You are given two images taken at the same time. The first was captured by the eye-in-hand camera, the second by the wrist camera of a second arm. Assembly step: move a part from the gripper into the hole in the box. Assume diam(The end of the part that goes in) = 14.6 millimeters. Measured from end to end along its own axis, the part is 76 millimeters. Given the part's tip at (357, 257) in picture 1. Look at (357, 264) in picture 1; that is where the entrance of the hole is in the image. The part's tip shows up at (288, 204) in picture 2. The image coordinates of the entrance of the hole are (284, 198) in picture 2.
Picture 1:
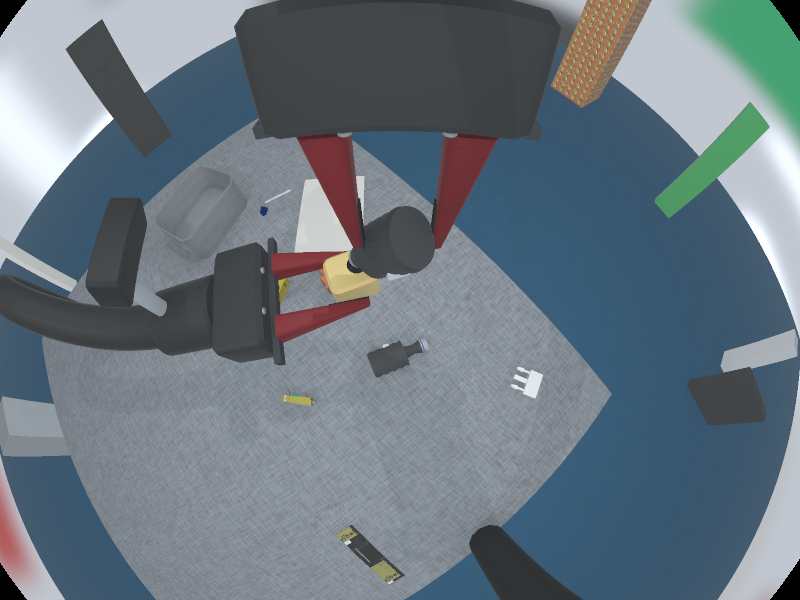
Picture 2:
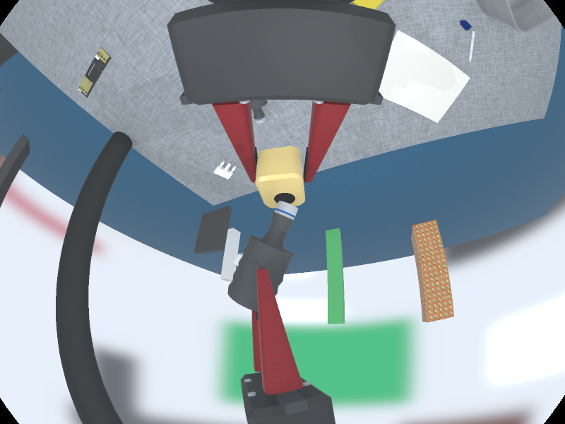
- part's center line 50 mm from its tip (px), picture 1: (389, 246)
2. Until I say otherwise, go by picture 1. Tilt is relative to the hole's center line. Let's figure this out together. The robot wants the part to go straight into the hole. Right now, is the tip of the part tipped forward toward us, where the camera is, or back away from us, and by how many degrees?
Back away from us, 27 degrees.
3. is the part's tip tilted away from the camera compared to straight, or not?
yes
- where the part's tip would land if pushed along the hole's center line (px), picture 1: (358, 260)
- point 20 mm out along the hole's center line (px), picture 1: (353, 250)
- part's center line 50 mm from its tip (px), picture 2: (261, 269)
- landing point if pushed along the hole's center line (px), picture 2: (288, 200)
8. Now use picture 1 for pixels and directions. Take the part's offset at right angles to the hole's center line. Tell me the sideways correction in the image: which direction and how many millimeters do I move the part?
Left, 1.6 mm
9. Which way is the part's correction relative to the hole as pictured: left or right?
Left
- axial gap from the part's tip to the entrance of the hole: 4.0 mm
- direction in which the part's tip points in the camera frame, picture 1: [-0.48, 0.00, 0.88]
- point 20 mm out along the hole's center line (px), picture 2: (284, 224)
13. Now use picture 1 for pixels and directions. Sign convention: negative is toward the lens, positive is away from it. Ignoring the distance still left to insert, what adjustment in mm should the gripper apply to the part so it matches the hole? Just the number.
-2.8
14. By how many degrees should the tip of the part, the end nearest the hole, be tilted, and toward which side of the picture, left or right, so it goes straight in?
22° to the right
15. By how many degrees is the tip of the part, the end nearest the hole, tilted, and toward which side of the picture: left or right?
22° to the left
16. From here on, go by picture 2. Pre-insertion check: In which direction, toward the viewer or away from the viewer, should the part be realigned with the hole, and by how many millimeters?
Toward the viewer, 1.5 mm
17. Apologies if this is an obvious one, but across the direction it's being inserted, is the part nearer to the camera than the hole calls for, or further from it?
further
